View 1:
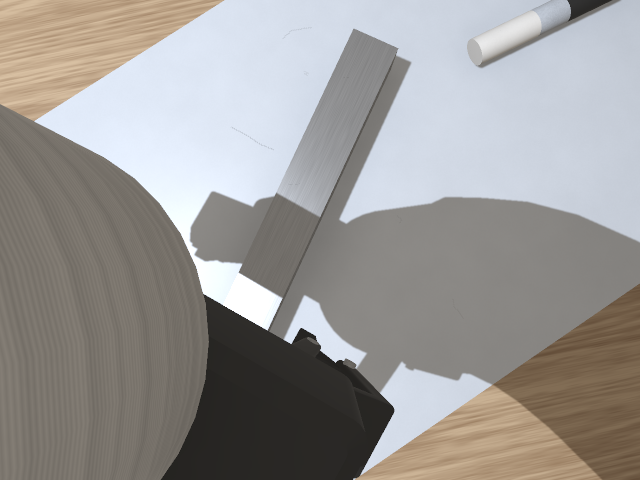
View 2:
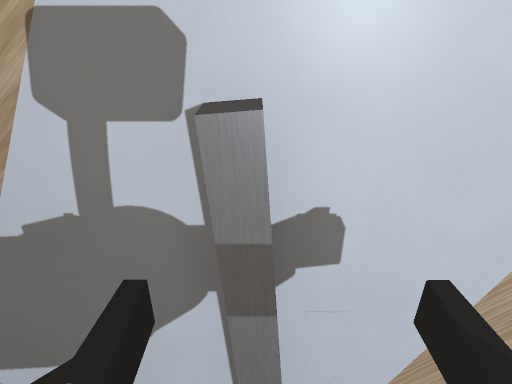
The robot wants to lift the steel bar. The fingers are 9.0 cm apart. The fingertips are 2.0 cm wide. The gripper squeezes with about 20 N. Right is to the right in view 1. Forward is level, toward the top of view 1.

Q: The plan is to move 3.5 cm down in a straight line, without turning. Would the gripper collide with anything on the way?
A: No
